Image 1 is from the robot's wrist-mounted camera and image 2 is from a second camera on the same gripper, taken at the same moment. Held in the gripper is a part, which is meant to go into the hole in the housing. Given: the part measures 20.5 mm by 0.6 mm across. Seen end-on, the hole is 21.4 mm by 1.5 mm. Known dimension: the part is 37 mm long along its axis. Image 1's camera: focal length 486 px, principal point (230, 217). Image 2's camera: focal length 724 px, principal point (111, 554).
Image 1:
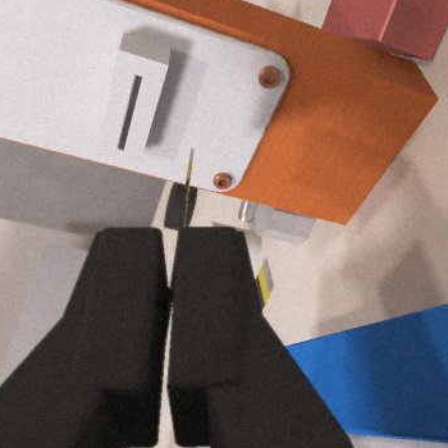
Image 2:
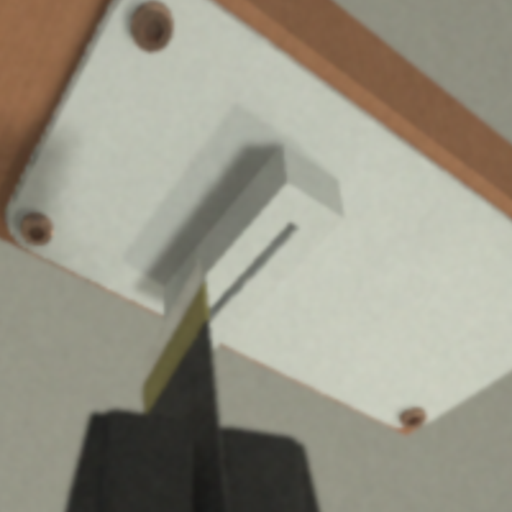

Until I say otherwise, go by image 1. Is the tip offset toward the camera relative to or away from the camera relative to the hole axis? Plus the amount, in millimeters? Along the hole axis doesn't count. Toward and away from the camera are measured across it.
3.3 mm away

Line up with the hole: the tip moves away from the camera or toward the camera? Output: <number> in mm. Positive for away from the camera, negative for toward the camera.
-3.3

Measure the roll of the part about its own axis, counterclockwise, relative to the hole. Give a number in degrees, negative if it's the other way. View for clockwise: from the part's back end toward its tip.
+11

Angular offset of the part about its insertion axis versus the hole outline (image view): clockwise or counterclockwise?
counterclockwise

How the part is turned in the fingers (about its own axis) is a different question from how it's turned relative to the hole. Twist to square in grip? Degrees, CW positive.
-8°

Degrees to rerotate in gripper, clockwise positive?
-8°

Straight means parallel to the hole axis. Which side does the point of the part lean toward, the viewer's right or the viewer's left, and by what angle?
The viewer's right, 4°

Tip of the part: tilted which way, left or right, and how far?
4° to the right

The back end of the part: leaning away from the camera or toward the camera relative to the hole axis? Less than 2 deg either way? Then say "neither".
neither
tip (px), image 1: (188, 186)
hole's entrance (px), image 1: (129, 115)
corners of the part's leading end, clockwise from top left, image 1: (190, 149), (194, 149), (185, 219), (182, 219)
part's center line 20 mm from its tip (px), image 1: (177, 253)
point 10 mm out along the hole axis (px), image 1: (123, 140)
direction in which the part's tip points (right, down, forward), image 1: [0.04, -0.68, 0.73]
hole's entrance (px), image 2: (247, 275)
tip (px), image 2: (169, 317)
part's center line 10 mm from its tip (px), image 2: (174, 374)
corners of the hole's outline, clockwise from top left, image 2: (289, 223), (297, 228), (210, 320), (202, 316)
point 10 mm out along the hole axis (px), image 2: (250, 321)
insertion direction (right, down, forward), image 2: [0.04, -0.88, 0.47]
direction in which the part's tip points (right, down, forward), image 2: [-0.02, -0.90, 0.44]
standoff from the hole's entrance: 18.8 mm
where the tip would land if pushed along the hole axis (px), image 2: (169, 224)
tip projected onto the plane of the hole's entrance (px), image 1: (190, 137)

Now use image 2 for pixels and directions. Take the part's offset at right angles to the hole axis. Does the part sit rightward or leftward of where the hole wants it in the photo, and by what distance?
Leftward, 11.4 mm

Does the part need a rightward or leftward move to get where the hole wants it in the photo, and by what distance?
Rightward, 11.4 mm
